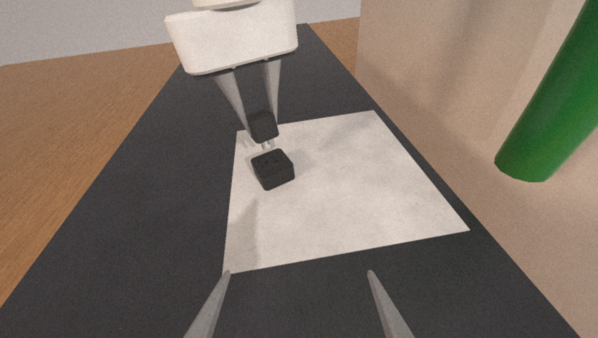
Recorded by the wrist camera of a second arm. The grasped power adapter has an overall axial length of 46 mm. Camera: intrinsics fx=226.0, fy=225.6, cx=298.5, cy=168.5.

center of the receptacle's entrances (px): (270, 160)
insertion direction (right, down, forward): [0.09, 0.73, 0.68]
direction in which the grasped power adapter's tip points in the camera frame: [0.18, 0.79, 0.59]
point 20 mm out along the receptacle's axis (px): (267, 149)
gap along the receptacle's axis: 33.6 mm
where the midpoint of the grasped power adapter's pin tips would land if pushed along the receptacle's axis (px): (272, 165)
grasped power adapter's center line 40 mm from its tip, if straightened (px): (262, 121)

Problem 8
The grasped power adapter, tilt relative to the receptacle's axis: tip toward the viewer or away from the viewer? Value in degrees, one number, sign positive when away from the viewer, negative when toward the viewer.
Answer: -7

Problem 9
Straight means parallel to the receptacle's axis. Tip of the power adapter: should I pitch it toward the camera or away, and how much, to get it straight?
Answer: Away, 7°

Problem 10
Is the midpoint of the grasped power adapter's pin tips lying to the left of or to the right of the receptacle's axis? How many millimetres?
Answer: right, 1.4 mm

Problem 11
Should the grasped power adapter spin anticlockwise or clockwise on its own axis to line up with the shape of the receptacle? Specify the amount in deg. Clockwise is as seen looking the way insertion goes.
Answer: Can't tell exactly from this view: somewhere between 12° clockwise and 21° anticlockwise. I'd look again from closer, or from another side.

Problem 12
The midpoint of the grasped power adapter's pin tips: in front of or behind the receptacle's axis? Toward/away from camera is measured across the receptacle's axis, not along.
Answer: in front
